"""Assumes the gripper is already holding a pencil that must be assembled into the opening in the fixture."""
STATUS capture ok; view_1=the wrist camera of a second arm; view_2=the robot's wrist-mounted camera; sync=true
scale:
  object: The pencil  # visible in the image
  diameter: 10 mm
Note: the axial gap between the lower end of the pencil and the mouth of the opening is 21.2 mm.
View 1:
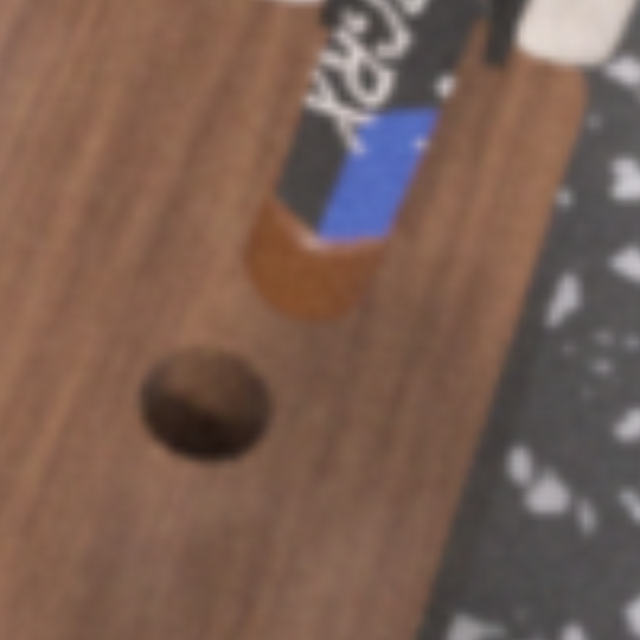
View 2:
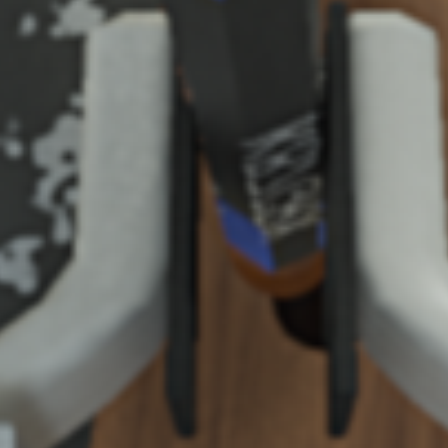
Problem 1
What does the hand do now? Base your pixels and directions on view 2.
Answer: Tilt the pencil's top 3 deg to the right, pivoting on its bottom. Move the pencil 0.5 cm to the right. Then push it straight in.
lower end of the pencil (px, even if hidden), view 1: (304, 274)
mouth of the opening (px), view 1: (206, 404)
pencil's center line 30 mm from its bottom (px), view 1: (406, 15)
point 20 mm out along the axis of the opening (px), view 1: (240, 271)
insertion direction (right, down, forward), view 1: [-0.06, 0.45, 0.89]
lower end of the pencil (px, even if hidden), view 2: (282, 247)
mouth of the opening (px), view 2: (324, 298)
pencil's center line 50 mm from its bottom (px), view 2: (254, 66)
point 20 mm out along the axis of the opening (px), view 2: (331, 247)
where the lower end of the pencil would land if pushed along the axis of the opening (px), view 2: (279, 300)
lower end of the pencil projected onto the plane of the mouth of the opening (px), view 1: (262, 414)
